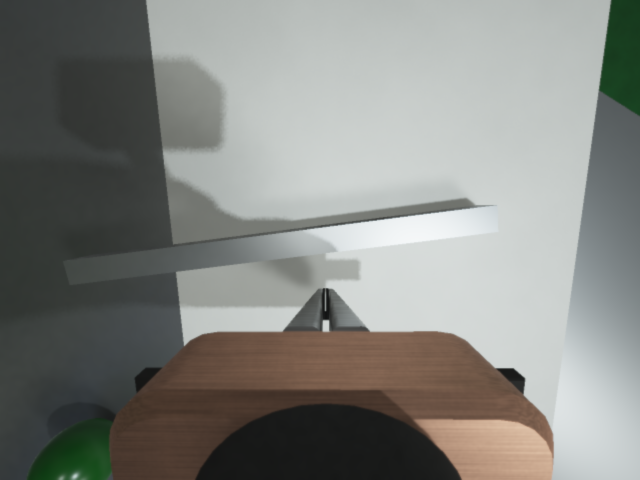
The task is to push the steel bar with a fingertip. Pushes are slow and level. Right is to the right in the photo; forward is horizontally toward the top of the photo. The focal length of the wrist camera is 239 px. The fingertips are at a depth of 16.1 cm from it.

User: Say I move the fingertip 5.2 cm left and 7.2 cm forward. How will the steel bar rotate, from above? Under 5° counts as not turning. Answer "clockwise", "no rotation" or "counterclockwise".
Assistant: counterclockwise

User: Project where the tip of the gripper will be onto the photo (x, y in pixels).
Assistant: (244, 191)

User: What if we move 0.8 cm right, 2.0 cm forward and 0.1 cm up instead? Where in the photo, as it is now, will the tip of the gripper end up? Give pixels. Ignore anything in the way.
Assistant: (337, 271)
